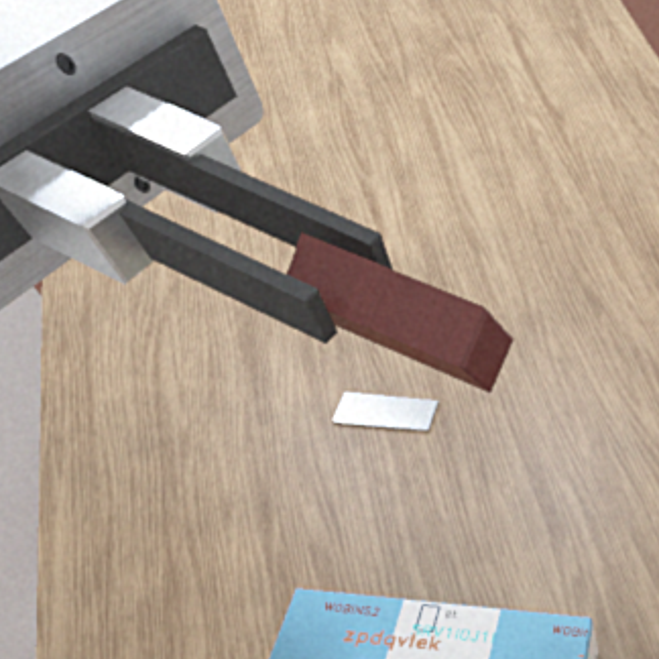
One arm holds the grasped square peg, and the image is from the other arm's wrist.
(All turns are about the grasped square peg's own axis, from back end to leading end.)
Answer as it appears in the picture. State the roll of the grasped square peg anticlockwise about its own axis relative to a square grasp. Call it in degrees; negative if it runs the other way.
28
